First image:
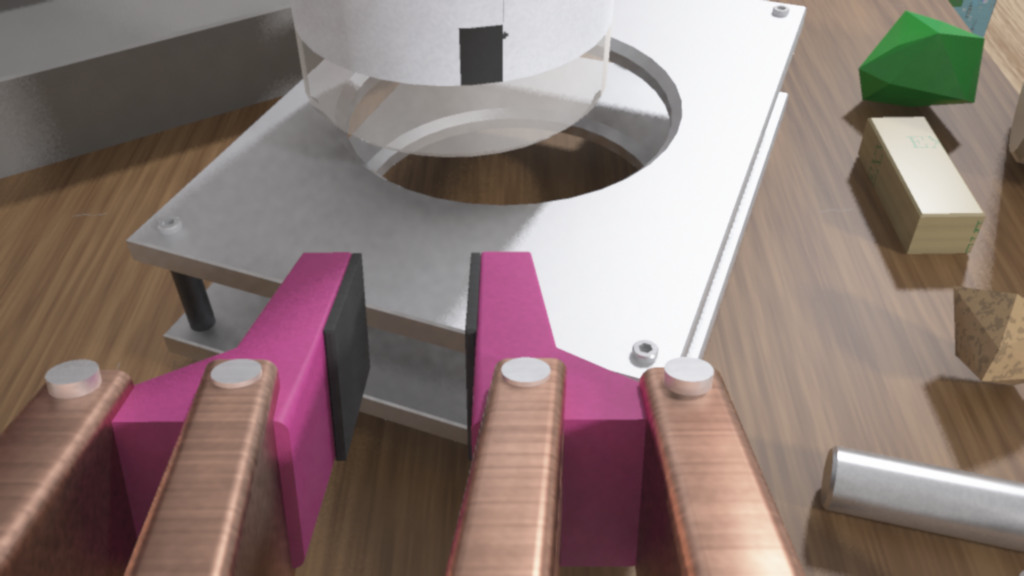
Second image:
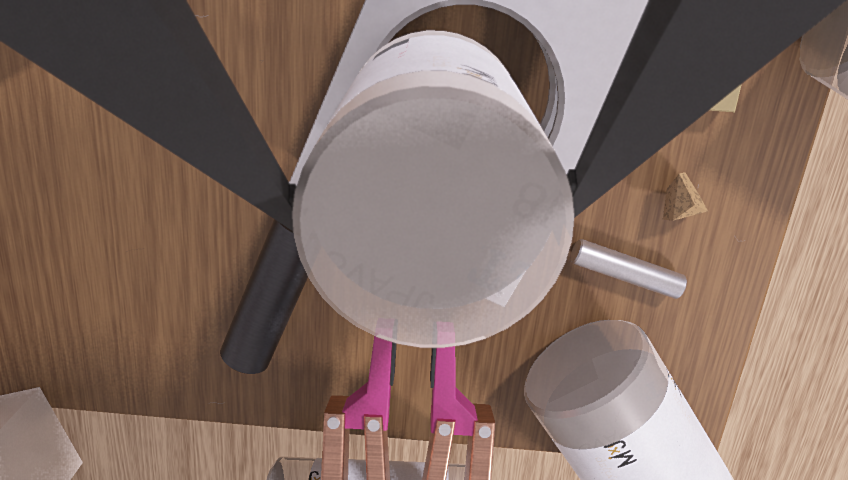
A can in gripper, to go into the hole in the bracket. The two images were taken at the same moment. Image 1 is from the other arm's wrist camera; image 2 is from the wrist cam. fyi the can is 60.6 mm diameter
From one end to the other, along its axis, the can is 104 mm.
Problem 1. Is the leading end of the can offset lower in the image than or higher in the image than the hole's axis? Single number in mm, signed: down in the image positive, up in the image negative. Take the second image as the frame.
3.3
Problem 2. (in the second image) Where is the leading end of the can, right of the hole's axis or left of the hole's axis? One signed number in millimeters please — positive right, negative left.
-10.6
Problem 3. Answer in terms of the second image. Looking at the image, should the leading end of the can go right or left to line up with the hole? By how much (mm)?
10.6 mm right
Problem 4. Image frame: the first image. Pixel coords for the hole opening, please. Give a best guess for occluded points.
(508, 100)
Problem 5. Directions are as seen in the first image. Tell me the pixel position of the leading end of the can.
(456, 77)
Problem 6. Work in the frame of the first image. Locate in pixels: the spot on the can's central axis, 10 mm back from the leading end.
(455, 32)
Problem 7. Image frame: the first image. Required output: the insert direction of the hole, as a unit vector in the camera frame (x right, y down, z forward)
[0.02, 0.74, 0.68]
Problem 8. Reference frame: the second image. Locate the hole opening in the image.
(463, 105)
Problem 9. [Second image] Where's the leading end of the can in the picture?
(433, 119)
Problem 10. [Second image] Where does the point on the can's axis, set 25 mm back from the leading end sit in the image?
(433, 137)
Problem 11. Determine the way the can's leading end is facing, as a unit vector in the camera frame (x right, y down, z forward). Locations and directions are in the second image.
[0.01, -0.39, 0.92]
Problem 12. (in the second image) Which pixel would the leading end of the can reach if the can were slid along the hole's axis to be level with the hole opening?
(433, 114)
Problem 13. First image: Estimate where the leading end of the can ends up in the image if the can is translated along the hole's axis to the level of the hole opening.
(458, 111)
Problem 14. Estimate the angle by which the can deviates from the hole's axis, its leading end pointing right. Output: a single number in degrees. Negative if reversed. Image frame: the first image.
-1
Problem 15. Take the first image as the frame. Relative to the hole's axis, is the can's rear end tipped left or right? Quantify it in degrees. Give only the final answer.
1 degree right
